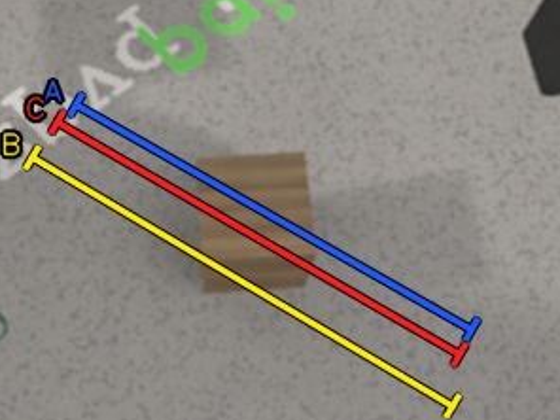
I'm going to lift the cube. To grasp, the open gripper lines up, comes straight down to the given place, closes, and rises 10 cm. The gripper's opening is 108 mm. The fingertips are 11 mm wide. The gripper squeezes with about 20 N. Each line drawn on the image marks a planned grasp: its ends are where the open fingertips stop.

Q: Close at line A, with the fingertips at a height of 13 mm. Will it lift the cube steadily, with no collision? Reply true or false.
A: true
